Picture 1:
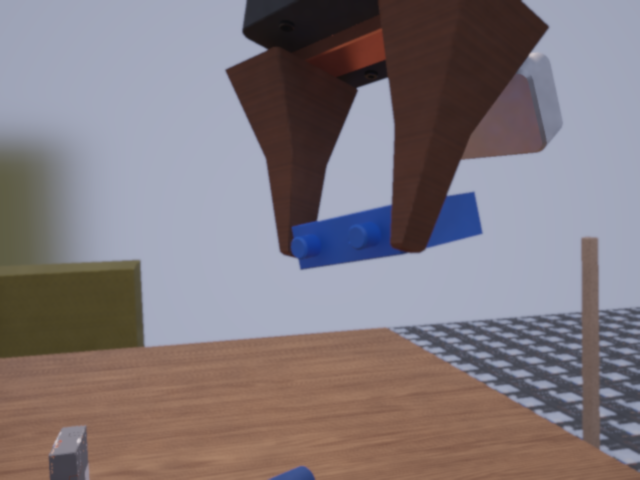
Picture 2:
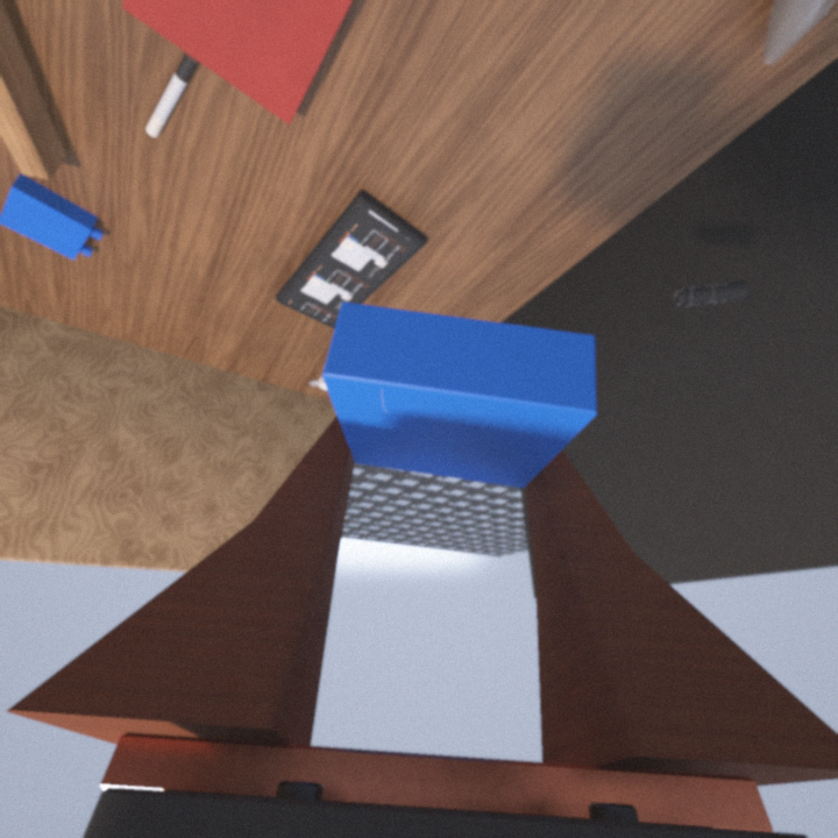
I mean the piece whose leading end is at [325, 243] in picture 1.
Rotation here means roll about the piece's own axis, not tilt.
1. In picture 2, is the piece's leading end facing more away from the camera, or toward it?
Away
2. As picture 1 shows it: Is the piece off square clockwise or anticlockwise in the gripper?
Anticlockwise
